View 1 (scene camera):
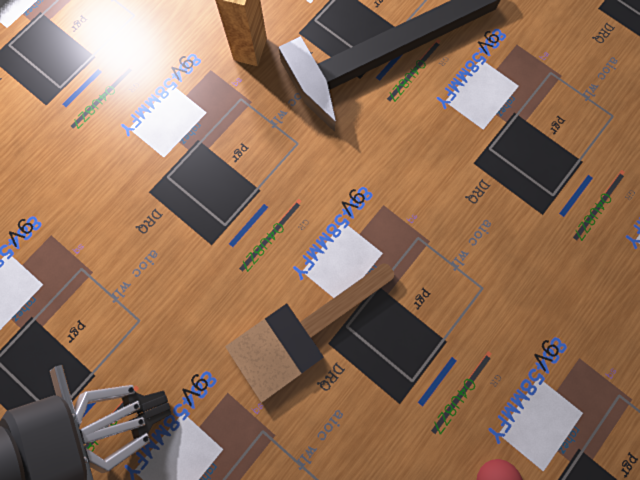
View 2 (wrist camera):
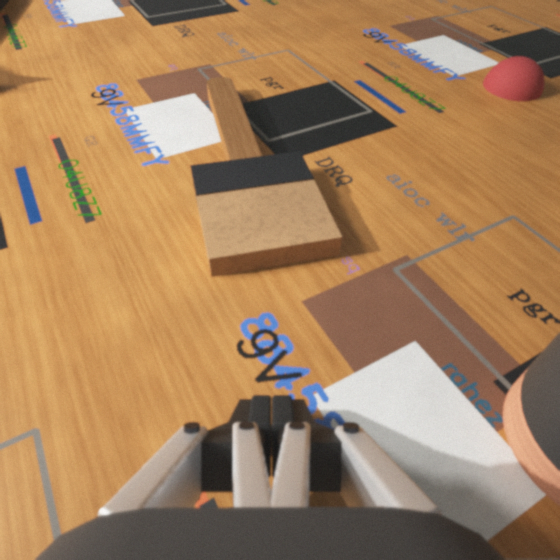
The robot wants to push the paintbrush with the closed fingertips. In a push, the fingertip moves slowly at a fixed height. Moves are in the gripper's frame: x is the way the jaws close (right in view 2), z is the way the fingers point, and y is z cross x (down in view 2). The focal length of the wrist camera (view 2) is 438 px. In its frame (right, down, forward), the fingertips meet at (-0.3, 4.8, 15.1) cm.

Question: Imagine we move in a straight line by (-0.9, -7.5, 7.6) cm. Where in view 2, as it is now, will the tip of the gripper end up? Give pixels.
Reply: (254, 214)

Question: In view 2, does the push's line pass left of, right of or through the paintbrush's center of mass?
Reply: Through it

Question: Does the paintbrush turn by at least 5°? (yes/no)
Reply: no
